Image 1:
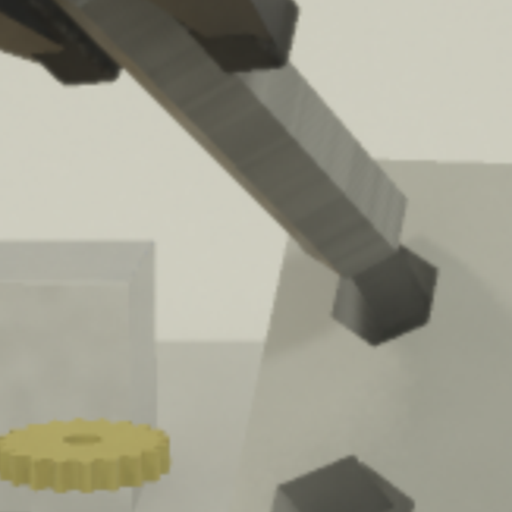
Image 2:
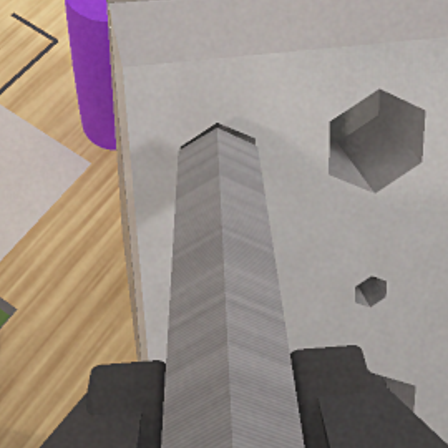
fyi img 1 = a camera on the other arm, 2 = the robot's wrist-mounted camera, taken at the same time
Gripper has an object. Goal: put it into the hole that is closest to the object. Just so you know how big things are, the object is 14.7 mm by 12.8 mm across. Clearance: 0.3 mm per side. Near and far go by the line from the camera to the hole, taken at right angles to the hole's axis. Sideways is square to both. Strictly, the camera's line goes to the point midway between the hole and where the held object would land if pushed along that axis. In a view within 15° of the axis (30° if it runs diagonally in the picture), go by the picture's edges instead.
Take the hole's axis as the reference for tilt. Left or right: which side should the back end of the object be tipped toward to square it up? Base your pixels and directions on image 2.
Right

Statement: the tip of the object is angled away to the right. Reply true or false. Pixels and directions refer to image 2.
true

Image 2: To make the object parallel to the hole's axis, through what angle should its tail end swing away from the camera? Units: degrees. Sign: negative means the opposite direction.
3

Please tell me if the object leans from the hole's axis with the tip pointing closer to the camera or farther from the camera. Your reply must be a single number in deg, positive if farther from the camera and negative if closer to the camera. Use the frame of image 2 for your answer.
3

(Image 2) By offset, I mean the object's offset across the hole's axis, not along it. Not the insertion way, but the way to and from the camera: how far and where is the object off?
4.7 mm too close to the camera

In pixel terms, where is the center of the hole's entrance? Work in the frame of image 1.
(384, 293)

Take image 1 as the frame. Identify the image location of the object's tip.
(359, 229)

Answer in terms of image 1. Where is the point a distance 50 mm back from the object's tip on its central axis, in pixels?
(172, 26)

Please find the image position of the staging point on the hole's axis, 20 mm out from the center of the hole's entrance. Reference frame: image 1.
(345, 229)

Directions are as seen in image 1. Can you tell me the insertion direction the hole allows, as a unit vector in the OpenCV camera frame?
[0.36, 0.30, 0.88]

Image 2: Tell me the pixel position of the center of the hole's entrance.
(218, 162)

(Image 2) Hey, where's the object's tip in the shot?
(219, 167)

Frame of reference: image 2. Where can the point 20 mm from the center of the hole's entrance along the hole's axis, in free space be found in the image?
(242, 219)

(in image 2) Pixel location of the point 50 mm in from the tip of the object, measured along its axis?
(229, 382)

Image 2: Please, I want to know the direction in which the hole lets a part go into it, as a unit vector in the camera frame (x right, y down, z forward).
[-0.26, -0.36, 0.90]

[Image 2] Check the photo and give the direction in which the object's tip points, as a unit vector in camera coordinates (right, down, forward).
[-0.10, -0.37, 0.93]

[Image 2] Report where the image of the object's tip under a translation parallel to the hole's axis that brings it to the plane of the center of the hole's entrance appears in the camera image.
(208, 140)

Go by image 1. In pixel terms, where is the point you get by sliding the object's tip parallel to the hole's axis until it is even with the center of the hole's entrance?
(378, 261)

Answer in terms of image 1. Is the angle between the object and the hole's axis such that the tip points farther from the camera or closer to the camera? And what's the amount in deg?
Closer, 6°

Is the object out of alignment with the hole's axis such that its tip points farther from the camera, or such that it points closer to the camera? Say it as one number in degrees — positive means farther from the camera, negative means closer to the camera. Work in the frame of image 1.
-6
